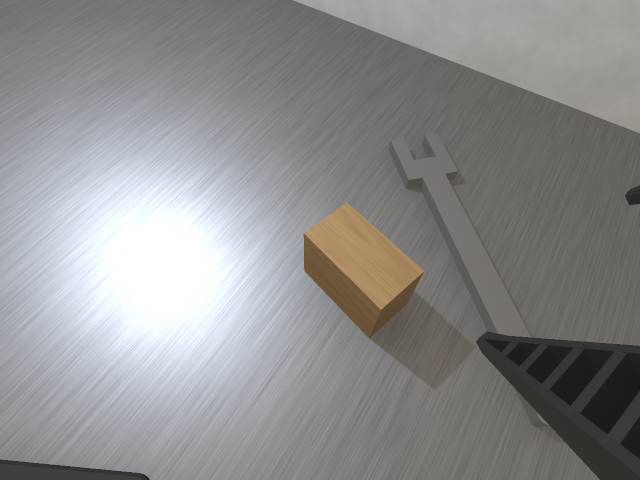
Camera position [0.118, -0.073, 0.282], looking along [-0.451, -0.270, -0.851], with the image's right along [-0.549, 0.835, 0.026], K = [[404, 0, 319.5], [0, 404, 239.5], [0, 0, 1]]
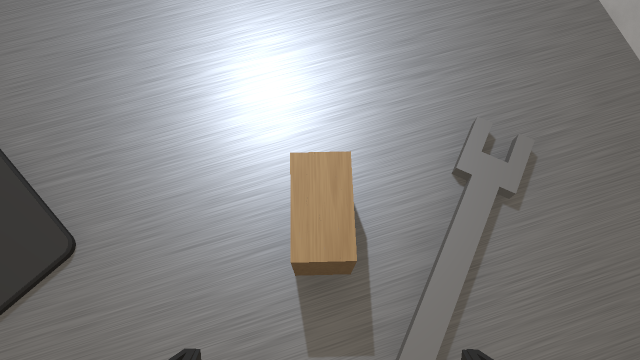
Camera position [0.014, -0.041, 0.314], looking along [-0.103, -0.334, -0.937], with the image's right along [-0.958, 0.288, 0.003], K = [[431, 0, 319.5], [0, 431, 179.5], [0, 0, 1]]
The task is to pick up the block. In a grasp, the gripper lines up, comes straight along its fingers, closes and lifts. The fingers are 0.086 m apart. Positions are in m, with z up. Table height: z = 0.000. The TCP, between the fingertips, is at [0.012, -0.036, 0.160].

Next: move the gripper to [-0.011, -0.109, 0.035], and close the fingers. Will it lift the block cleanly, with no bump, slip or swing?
Yes.

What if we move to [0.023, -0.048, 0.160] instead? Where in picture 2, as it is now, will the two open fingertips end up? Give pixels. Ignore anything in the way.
[161, 326] and [416, 327]

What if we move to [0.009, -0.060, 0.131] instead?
[212, 288] and [420, 289]

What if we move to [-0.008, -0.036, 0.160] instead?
[258, 336] and [514, 337]
